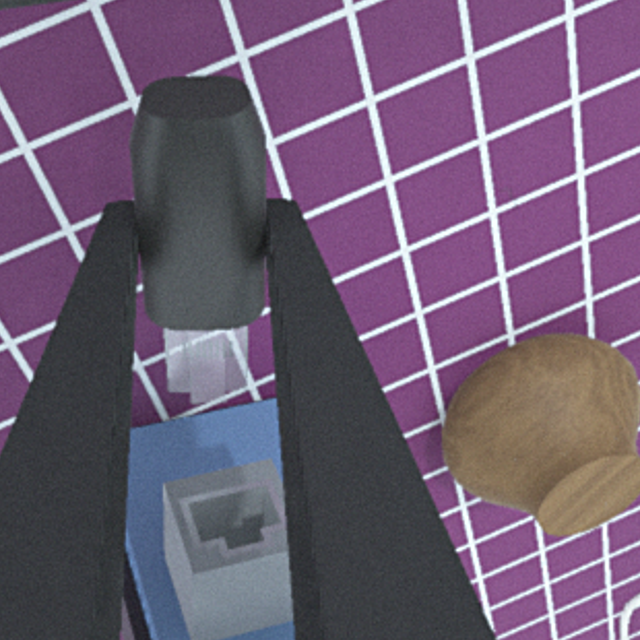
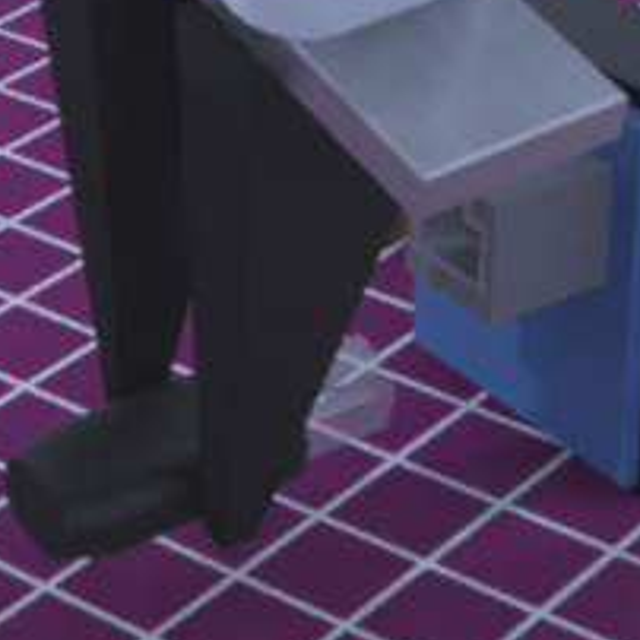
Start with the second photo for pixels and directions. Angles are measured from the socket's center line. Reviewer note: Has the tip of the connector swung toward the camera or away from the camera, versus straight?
The tip has swung 2.0° away from the camera.

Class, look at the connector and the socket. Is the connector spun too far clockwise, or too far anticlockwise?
clockwise

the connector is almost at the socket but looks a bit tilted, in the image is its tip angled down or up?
its tip is angled up.

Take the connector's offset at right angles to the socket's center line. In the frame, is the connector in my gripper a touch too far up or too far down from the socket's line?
down

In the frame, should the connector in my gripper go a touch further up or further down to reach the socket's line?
up

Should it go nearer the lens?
Yes

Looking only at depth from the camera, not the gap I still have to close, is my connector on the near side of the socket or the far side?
It's on the far side.
